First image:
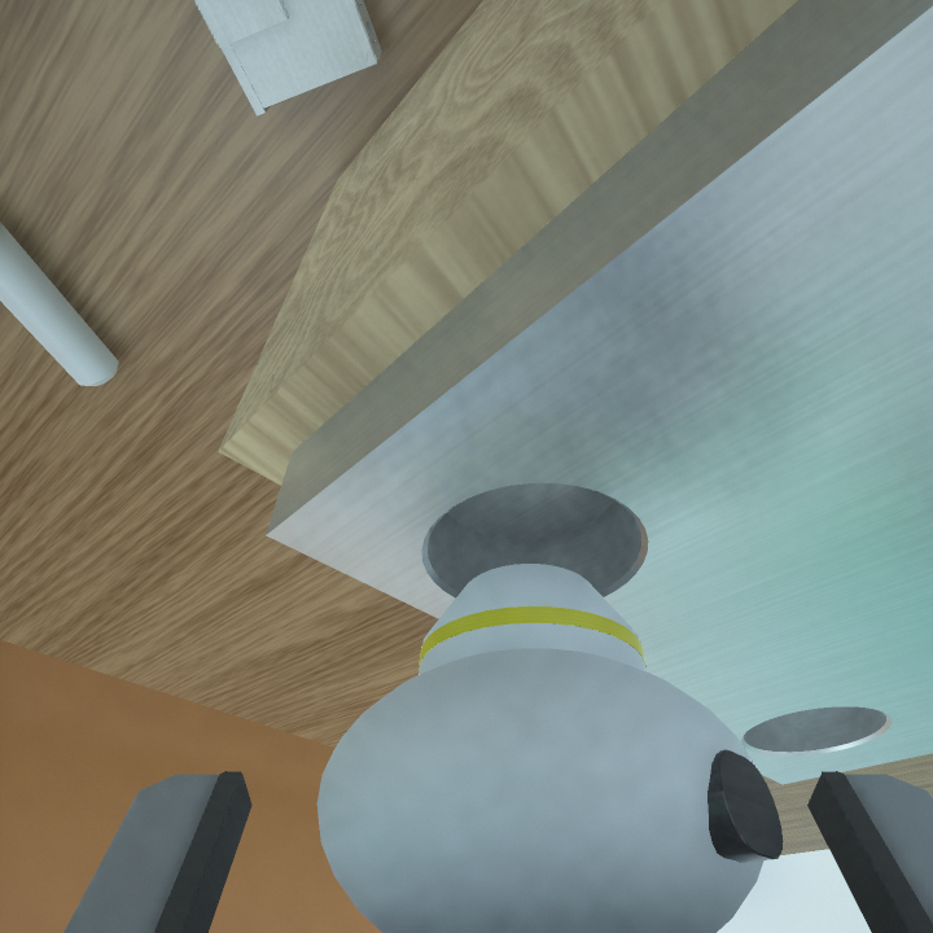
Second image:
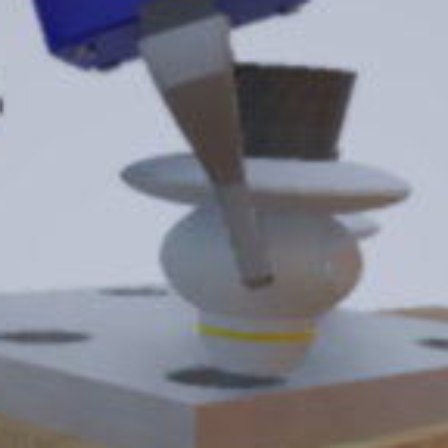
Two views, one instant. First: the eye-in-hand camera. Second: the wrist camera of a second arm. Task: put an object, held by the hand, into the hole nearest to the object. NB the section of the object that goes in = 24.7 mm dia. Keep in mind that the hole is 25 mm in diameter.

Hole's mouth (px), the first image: (533, 557)
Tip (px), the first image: (527, 599)
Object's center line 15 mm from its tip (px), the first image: (533, 729)
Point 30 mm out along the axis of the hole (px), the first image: (559, 867)
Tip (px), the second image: (254, 367)
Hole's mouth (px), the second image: (226, 376)
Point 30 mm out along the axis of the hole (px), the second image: (230, 229)
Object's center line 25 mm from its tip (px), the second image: (262, 245)
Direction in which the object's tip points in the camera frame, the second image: [-0.05, 0.97, 0.23]
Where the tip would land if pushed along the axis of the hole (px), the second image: (254, 377)
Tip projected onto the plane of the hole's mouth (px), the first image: (526, 584)

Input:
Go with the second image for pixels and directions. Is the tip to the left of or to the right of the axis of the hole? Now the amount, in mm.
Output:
5.8 mm right

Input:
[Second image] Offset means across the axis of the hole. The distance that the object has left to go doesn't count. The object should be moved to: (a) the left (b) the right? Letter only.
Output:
a

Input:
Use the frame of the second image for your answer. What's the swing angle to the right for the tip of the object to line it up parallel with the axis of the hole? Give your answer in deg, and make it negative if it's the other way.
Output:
1.6

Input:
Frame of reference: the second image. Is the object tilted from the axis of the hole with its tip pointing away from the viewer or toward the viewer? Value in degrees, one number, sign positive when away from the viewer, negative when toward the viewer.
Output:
1.2

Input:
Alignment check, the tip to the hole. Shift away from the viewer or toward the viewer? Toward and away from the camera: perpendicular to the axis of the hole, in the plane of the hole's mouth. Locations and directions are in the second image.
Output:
Away
